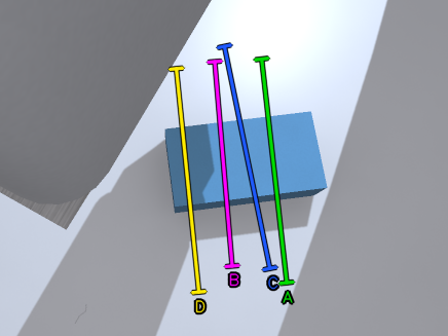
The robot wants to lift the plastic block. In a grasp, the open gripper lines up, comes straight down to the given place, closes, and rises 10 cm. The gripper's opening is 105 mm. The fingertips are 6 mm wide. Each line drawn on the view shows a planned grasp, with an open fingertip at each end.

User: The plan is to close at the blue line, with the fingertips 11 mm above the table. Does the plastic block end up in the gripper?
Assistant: Yes.
